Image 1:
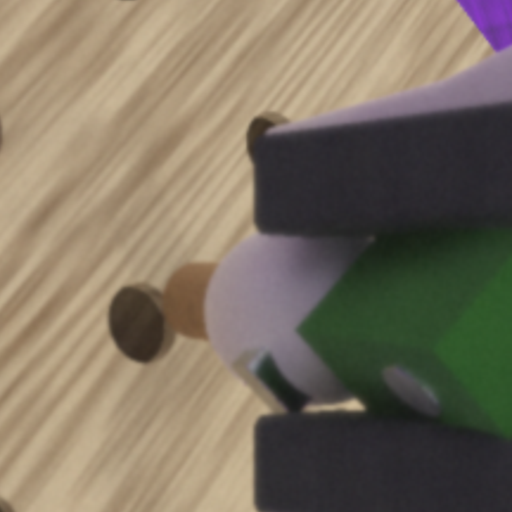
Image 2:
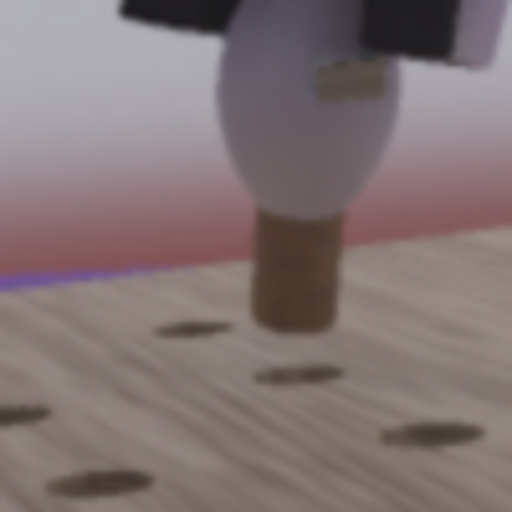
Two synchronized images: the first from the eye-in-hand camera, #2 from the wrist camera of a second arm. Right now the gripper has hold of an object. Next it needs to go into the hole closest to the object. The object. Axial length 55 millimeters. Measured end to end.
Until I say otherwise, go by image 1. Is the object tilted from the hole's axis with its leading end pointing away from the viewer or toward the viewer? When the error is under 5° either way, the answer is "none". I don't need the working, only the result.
away
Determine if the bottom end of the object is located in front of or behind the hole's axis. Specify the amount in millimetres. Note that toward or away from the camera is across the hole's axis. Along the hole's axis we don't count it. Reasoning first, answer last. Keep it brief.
Image 1: leading end at [196, 300], hole at [142, 322]
Image 2: leading end at [293, 317], hole at [297, 375]
Let g be the gap along the axis, d the offset away from image 1's camera, and s the offset downward in image 1
s ≈ -0.7 mm
In image 1 it looks 6.4 mm out along the axis: 0.58 g + 0.81 d = 6.4
In image 2 it looks 5.7 mm out along the axis: 0.98 g + 0.19 d - 0.04 s = 5.7
Solving: g = 4.9 mm, d = 4.4 mm
=> behind, 4.4 mm
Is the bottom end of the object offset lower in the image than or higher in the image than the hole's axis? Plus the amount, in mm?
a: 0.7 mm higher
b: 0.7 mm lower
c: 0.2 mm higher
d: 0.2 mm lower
a
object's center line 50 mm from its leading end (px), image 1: [479, 333]
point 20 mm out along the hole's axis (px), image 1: [254, 290]
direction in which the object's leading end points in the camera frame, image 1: [-0.35, -0.07, 0.94]
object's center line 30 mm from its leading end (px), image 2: [312, 28]
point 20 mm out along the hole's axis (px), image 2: [281, 170]
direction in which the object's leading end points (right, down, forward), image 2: [-0.01, 0.93, 0.37]
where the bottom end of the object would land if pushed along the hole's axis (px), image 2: [297, 366]
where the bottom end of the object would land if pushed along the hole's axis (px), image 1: [170, 307]
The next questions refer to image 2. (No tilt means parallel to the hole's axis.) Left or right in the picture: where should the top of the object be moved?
Left
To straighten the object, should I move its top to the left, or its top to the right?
Top to the left
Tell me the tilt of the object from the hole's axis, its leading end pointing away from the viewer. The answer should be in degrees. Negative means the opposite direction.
+16
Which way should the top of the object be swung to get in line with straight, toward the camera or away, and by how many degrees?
Away from the camera, 16°
